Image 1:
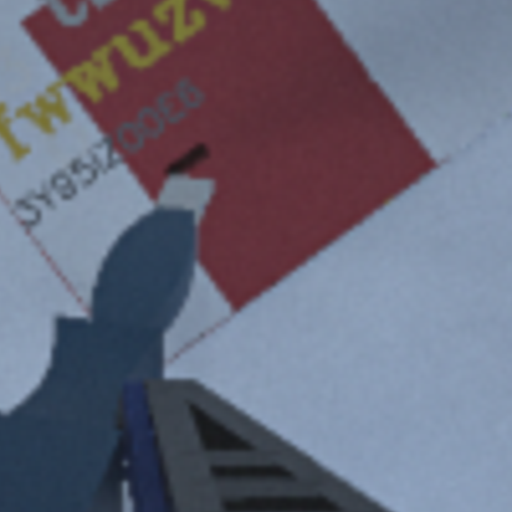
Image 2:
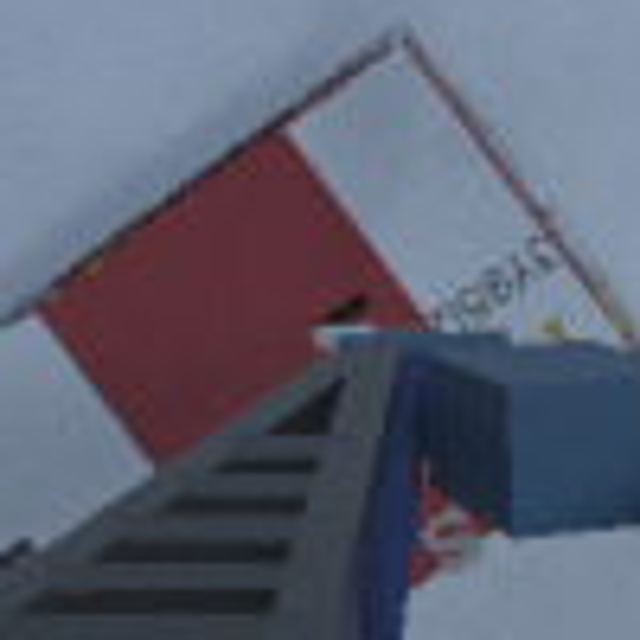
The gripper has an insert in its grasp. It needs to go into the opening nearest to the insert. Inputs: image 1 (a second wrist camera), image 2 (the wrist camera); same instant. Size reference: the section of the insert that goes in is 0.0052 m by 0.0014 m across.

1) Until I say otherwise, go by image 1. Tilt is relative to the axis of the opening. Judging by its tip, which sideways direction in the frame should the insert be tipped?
Left
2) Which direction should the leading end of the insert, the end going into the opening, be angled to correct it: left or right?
left
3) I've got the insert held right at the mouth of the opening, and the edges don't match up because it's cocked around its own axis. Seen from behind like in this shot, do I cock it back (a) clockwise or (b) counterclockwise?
b
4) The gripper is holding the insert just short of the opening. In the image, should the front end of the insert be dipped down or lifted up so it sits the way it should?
down
